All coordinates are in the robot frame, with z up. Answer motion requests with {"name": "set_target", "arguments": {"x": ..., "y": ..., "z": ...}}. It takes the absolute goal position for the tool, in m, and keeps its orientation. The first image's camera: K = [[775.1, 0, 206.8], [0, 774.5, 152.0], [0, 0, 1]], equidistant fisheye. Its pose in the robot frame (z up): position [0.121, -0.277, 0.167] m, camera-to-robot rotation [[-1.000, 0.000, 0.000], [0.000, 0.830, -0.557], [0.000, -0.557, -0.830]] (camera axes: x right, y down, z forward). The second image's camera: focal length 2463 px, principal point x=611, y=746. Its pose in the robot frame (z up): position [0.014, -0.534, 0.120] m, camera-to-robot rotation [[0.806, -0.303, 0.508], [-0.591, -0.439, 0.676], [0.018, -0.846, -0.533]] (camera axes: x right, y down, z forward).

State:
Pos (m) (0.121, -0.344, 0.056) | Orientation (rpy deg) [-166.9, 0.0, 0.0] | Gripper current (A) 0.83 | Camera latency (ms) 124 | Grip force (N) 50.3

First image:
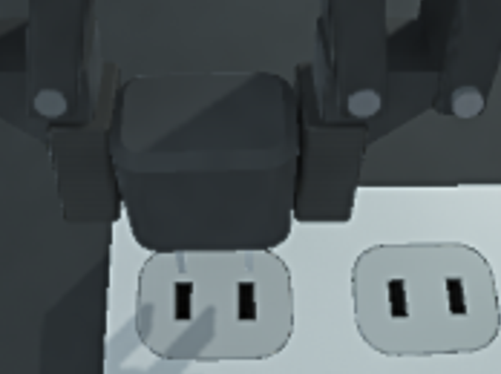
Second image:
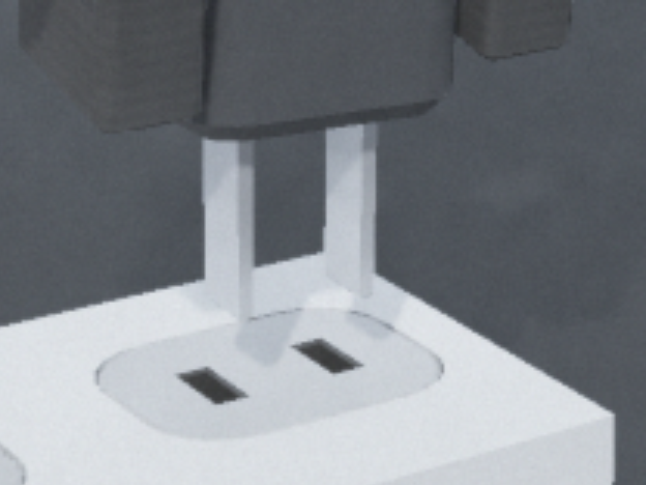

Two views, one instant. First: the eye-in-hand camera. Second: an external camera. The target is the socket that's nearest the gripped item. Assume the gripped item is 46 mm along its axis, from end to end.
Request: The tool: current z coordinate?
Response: 0.056 m
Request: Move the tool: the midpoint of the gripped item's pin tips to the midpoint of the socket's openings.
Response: {"name": "set_target", "arguments": {"x": 0.121, "y": -0.339, "z": 0.047}}
